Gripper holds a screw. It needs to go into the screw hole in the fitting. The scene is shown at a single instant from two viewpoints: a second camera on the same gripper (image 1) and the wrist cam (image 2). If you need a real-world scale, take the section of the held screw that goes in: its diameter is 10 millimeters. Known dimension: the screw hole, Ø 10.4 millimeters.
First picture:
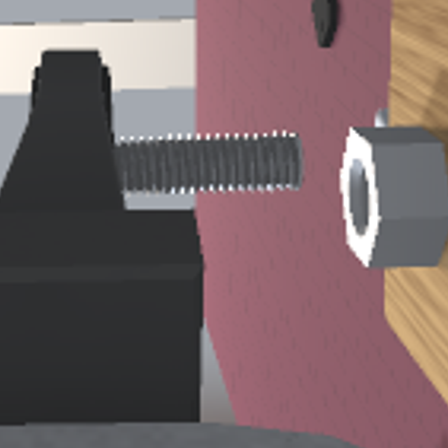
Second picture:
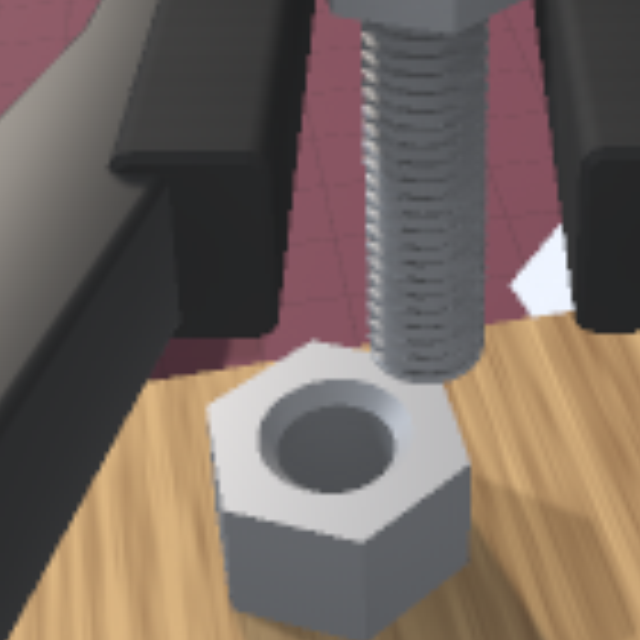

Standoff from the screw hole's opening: 1.11 cm
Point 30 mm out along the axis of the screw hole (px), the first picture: (183, 203)
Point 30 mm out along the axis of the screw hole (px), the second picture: (323, 154)

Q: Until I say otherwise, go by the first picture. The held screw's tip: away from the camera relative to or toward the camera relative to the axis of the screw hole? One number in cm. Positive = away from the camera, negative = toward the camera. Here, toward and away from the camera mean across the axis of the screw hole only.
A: -0.51

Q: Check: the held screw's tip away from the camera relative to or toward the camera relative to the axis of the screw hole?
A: Toward
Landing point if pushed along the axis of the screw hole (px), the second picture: (427, 444)
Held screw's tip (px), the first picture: (298, 160)
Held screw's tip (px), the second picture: (426, 346)
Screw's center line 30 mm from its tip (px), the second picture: (425, 43)
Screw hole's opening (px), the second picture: (335, 434)
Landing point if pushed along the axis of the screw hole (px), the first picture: (364, 158)
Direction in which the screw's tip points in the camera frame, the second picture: [0.00, 0.89, 0.46]
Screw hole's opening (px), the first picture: (358, 196)
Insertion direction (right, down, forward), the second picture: [0.00, 0.89, 0.46]
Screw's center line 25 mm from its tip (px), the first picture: (148, 166)
